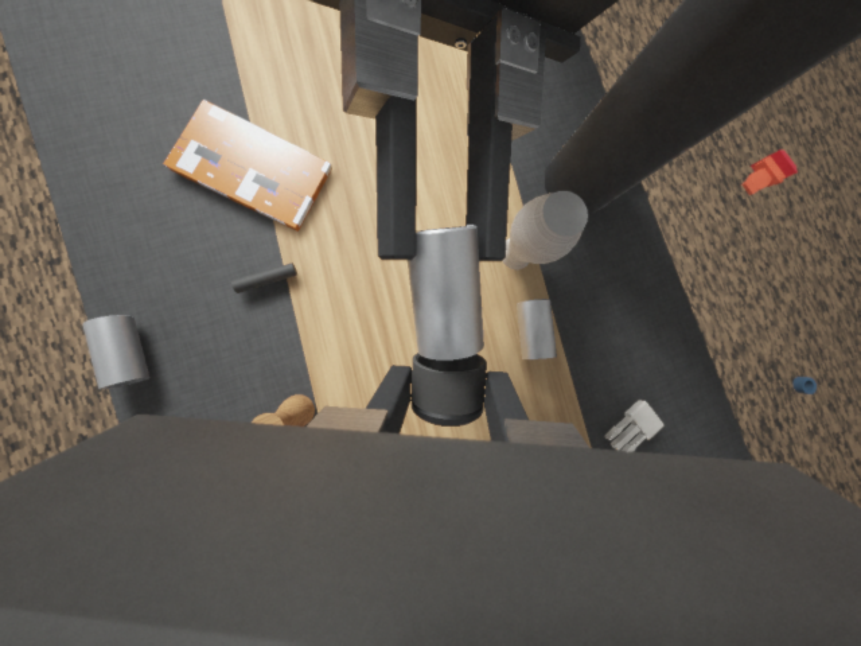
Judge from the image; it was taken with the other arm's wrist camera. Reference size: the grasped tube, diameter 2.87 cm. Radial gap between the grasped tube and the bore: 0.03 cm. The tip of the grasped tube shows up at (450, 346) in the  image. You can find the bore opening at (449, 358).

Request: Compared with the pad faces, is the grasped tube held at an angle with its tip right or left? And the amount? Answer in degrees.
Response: Right, 9°

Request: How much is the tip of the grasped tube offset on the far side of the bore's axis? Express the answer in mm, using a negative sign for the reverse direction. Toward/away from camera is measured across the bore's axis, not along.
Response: -6.9

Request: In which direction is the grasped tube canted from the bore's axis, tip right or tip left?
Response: Right

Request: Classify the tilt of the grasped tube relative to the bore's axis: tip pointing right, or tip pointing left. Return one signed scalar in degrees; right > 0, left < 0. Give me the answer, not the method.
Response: +8

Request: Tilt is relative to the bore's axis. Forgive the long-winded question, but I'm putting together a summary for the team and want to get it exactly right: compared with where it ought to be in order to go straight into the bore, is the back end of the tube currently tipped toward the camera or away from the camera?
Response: Toward
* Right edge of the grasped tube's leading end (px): (484, 344)
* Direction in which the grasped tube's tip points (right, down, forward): [0.10, 0.95, 0.28]
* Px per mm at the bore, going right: 2.2
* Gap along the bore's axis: 7.9 mm
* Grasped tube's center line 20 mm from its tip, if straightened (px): (453, 301)
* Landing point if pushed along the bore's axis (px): (449, 364)
